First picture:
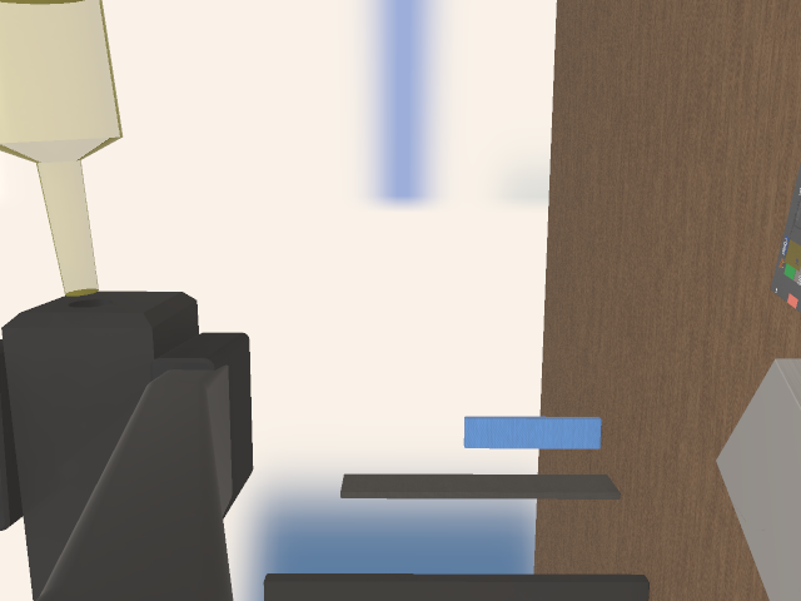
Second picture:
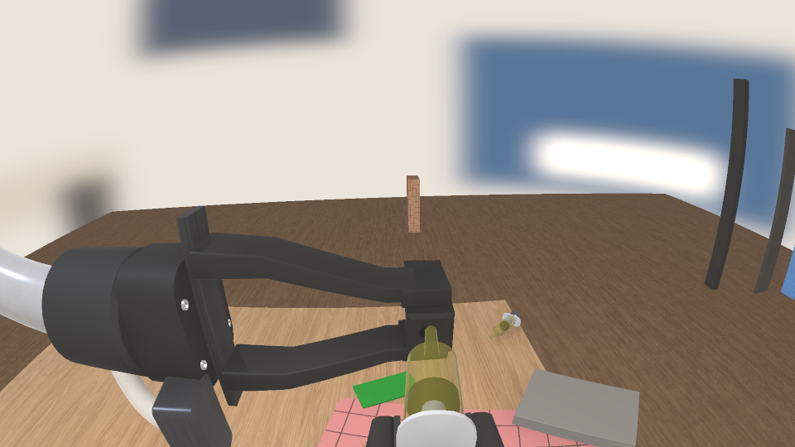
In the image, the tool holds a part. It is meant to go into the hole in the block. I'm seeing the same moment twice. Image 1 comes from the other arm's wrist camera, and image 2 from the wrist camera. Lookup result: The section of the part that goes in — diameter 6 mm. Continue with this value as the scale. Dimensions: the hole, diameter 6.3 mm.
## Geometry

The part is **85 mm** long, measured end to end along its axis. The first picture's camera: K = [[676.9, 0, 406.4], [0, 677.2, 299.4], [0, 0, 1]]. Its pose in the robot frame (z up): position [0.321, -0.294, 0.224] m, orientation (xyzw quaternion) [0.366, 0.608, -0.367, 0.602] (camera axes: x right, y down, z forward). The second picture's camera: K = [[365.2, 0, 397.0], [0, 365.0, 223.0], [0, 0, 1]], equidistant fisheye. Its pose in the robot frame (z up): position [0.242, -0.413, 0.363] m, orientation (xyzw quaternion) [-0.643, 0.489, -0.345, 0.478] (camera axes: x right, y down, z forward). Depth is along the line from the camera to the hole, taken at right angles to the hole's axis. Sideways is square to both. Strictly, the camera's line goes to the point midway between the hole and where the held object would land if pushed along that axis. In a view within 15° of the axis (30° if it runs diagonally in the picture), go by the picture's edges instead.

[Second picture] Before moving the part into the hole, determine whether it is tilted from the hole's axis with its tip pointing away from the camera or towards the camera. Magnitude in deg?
away, 3.5°
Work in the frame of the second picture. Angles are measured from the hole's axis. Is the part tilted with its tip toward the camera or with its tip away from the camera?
It's tilted 3.5° with its tip away from the camera.
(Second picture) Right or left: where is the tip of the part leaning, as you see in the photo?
right
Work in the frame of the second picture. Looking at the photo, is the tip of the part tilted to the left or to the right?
To the right.
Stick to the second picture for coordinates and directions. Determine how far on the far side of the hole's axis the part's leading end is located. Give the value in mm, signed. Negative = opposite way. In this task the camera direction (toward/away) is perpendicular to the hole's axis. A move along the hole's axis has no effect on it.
-1.8
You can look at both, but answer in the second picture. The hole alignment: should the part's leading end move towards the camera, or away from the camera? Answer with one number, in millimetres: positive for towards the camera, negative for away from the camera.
-1.8
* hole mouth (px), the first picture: (90, 303)
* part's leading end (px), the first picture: (82, 292)
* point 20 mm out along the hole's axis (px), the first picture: (78, 169)
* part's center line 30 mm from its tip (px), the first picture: (45, 88)
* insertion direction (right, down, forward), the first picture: [0.00, 0.98, 0.19]
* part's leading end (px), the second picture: (430, 330)
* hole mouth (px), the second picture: (426, 332)
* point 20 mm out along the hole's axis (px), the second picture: (430, 361)
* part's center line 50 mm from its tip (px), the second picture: (433, 411)
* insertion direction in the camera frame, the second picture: [0.00, -0.30, 0.95]
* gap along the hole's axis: 1.4 mm
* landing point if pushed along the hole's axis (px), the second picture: (430, 328)
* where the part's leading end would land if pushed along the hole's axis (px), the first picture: (82, 301)
